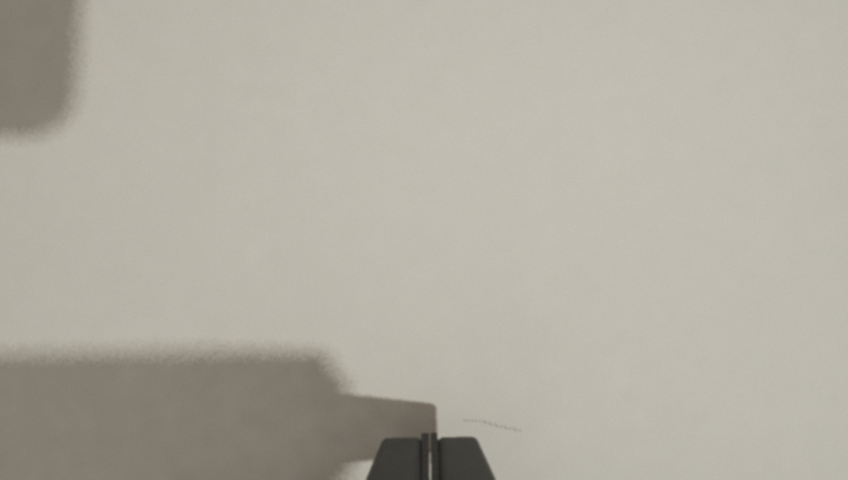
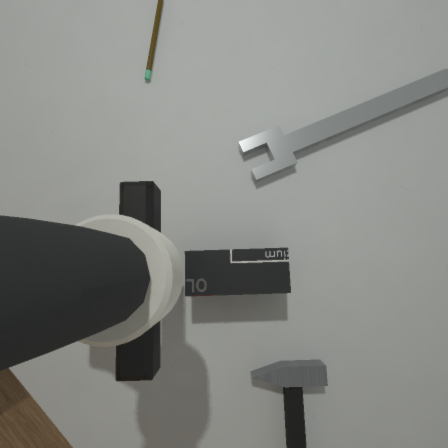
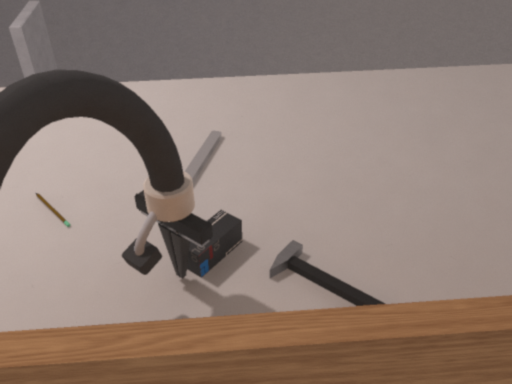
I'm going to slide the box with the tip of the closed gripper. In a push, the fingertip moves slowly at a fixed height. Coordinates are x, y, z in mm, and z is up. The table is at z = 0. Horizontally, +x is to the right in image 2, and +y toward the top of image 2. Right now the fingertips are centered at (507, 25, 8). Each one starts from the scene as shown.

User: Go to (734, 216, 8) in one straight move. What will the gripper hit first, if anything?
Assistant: The box

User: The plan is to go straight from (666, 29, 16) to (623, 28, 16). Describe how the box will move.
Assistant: It slides along with almost no turn.

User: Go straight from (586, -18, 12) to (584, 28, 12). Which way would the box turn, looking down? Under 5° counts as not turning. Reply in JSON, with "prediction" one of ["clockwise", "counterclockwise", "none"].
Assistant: {"prediction": "none"}

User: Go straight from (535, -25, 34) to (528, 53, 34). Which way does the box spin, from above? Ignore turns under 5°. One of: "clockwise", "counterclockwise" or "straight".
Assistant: clockwise

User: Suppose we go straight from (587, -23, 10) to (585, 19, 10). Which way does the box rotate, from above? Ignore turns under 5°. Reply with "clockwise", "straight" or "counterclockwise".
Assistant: straight

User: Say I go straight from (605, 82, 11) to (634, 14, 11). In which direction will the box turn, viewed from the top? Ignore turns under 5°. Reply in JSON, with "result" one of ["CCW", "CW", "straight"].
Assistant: {"result": "CW"}
